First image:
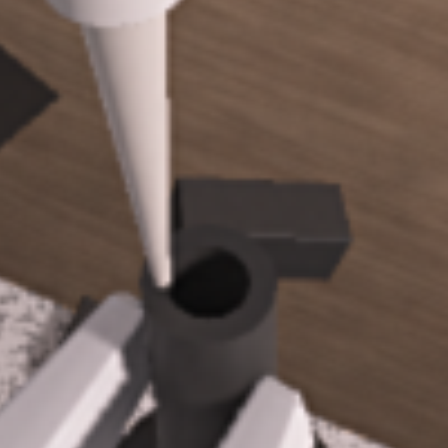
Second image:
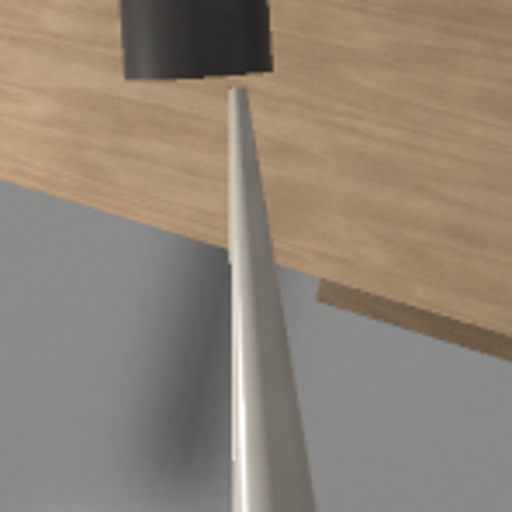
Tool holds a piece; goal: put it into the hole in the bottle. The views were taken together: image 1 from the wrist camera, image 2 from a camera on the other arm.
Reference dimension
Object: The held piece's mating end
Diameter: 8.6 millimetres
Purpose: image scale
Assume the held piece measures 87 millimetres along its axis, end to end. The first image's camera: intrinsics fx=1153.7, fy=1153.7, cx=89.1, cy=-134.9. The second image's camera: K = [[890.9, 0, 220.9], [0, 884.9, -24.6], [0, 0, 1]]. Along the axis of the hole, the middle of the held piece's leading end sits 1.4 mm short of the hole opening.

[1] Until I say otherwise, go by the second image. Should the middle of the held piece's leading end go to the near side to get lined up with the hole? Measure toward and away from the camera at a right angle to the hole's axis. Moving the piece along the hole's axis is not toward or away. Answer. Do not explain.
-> No
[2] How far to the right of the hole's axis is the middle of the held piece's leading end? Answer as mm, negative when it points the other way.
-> 3.9
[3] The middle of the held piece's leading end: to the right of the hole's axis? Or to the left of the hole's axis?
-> Right
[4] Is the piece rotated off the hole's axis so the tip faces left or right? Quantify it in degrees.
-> 1° left
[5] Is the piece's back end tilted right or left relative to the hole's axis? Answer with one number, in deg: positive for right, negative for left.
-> 1
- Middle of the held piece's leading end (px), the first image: (161, 279)
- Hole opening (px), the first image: (207, 281)
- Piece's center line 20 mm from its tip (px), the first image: (144, 161)
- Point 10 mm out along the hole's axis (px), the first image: (203, 224)
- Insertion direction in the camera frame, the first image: [0.10, 0.82, 0.57]
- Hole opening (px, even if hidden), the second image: (198, 75)
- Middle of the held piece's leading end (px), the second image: (237, 87)
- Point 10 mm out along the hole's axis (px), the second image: (205, 172)
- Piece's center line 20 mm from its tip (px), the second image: (255, 290)
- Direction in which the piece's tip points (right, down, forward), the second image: [-0.09, -0.99, 0.09]
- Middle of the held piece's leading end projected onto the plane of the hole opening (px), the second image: (237, 74)
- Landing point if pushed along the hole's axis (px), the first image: (162, 287)
